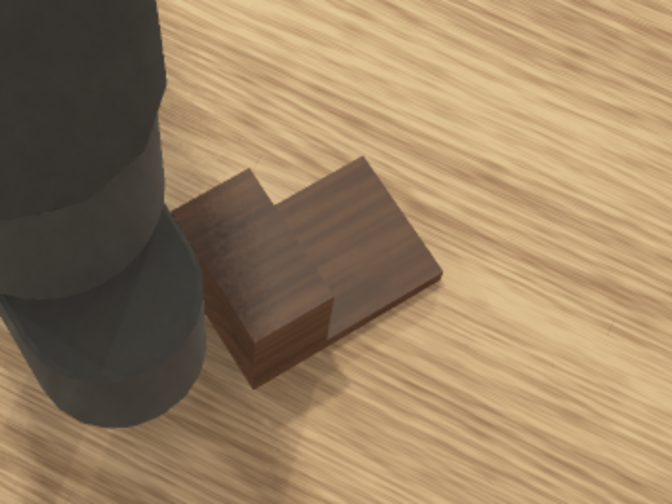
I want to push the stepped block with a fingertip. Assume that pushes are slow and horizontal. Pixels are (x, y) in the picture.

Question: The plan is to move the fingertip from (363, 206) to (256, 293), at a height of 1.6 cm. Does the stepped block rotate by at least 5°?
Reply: No

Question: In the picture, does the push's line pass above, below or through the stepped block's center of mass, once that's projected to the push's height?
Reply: Through it

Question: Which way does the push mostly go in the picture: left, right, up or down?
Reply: left
